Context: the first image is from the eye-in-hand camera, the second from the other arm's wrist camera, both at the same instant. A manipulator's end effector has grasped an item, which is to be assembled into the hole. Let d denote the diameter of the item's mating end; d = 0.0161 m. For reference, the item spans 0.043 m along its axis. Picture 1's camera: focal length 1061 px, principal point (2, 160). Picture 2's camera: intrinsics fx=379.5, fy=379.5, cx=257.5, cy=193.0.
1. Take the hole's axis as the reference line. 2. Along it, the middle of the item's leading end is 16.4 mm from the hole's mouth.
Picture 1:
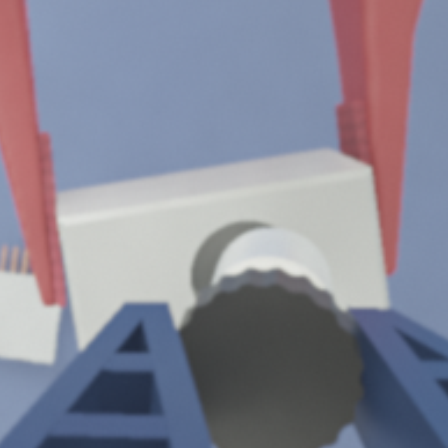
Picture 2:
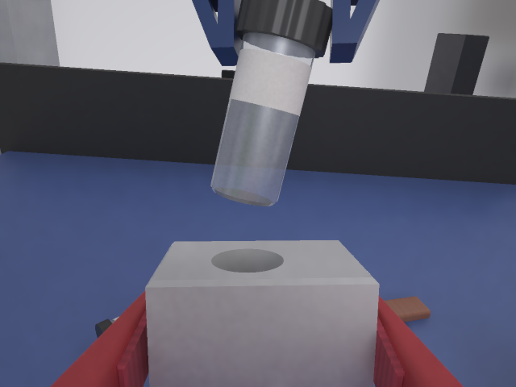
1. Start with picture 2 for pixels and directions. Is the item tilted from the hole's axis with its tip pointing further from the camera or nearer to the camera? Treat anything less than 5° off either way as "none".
none
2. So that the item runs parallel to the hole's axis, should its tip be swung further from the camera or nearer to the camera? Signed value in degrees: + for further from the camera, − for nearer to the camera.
-2
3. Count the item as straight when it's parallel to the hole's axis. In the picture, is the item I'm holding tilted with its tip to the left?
Yes
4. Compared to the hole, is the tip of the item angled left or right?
Left.
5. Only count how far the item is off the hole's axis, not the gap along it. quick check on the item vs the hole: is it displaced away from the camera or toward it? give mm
toward the camera, 3 mm
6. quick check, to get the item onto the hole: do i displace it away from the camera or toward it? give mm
away from the camera, 3 mm
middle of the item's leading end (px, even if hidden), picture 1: (273, 281)
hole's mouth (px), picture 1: (246, 275)
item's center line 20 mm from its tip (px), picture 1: (269, 318)
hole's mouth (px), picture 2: (247, 259)
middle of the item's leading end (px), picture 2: (243, 196)
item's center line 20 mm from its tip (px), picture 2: (263, 111)
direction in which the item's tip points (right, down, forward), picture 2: [-0.23, 0.95, 0.18]
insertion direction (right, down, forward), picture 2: [0.00, 0.99, 0.15]
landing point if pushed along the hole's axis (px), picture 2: (243, 263)
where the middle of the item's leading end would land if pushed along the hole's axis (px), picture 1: (250, 256)
